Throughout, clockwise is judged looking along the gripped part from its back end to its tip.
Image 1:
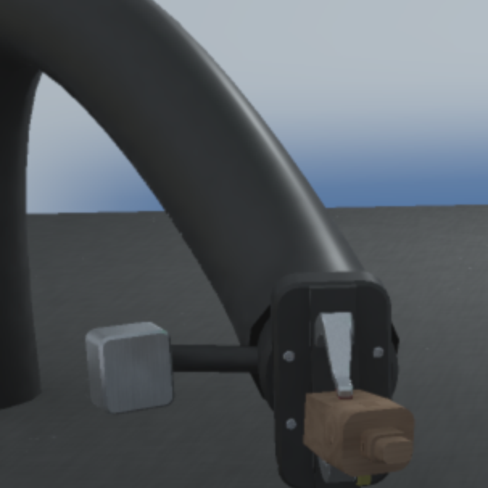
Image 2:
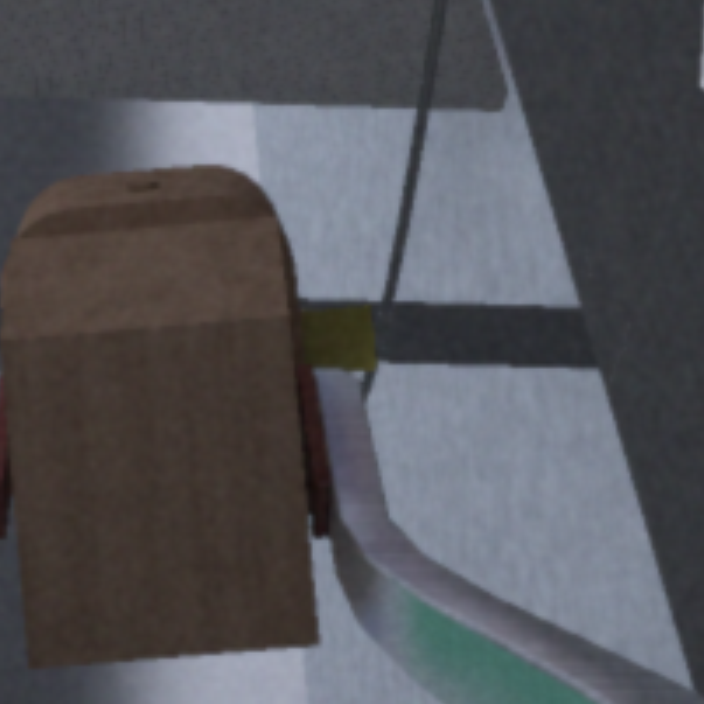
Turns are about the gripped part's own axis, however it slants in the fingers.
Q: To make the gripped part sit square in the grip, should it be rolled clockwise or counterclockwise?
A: Clockwise
